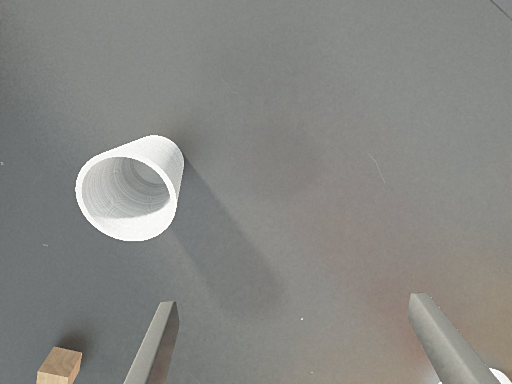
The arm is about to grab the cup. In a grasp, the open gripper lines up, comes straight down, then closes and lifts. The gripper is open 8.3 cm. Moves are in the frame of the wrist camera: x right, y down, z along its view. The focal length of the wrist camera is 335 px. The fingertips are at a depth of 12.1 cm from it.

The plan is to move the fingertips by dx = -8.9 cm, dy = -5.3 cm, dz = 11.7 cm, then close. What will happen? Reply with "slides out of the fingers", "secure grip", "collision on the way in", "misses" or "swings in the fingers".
secure grip
